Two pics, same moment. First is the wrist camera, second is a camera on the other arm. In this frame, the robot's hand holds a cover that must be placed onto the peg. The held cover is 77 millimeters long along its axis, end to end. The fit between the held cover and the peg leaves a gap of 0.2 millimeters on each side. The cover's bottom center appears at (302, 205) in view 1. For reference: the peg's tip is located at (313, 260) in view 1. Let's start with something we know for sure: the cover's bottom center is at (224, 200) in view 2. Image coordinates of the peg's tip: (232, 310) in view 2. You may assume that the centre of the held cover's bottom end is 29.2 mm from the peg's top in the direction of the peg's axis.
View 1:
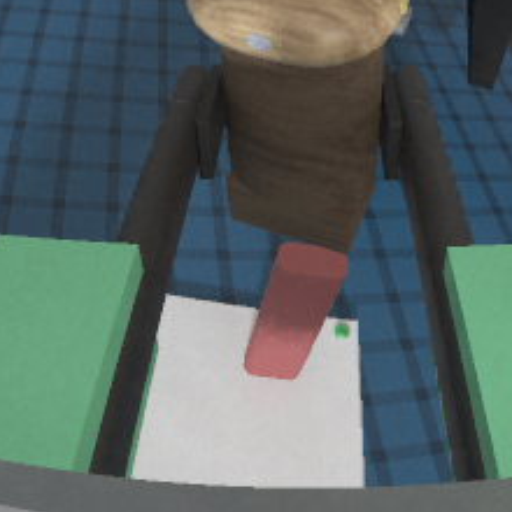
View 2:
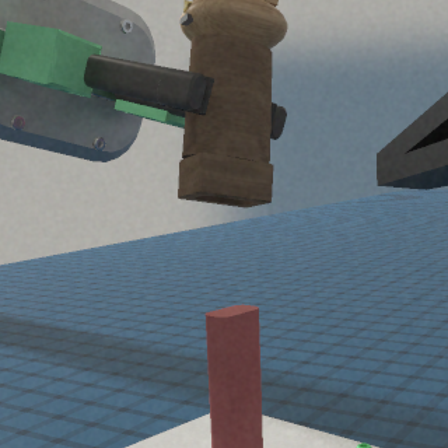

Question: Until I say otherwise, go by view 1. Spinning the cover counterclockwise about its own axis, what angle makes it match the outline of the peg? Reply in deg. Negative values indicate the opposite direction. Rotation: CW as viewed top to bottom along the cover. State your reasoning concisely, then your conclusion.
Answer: Across its bottom, its midline runs from (245, 188) to (361, 222)
Matched to the peg, that would run from (240, 203) to (364, 205)
So it's rolled about 19° clockwise
Final answer: +19

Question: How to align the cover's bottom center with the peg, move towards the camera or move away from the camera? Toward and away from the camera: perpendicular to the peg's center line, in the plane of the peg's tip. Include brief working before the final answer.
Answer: View 1: bottom at (302, 205), peg at (313, 260)
View 2: bottom at (224, 200), peg at (232, 310)
Let g be the gap along the axis, d the offset away from view 1's camera, and s the offset to the right in view 1
s ≈ -5.9 mm
In view 1 it looks 8.9 mm out along the axis: 0.62 g + 0.79 d + 0.02 s = 8.9
In view 2 it looks 31.3 mm out along the axis: 0.98 g - 0.18 d - 0.11 s = 31.3
Solving: g = 29.2 mm, d = -11.5 mm
Final answer: away

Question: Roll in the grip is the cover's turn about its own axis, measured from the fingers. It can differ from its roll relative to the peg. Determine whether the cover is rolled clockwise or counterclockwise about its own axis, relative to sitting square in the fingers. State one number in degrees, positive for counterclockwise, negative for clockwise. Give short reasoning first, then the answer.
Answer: Across its bottom, its midline runs from (245, 188) to (361, 222)
Square in the fingers, that would run from (240, 204) to (364, 205)
So it's rolled about 20° clockwise
Final answer: -20

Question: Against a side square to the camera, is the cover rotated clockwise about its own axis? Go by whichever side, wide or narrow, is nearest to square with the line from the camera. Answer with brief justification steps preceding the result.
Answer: Across its bottom, its midline runs from (245, 188) to (361, 222)
Square to the camera, that would run from (240, 205) to (364, 203)
So it's rolled about 21° clockwise
Final answer: yes

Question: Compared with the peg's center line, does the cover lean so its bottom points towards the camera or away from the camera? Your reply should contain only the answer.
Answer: away

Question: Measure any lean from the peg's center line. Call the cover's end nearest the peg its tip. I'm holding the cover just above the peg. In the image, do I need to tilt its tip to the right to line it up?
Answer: No

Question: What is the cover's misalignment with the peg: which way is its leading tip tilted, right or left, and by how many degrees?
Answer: Right, 11 degrees
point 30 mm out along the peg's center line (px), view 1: (347, 172)
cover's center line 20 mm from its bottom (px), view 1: (301, 133)
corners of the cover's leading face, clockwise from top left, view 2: (176, 198), (199, 192), (273, 202), (246, 208)
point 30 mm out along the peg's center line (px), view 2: (228, 200)
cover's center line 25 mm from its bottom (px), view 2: (229, 112)
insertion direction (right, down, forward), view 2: [0.03, 0.97, 0.23]
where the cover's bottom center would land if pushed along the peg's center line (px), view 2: (228, 301)
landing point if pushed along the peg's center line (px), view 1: (273, 290)

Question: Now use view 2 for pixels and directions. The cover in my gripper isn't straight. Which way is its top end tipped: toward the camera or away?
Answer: Away from the camera.

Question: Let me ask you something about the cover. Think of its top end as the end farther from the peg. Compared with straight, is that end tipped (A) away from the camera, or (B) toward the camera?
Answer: A
